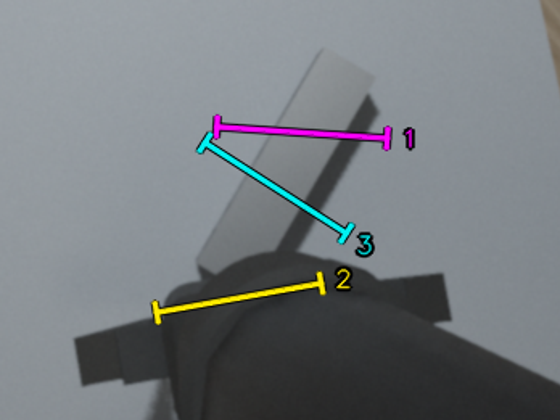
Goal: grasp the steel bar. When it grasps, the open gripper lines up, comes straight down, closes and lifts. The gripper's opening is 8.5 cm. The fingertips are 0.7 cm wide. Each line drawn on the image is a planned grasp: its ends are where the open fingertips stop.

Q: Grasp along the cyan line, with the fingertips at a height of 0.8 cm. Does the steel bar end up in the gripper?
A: Yes
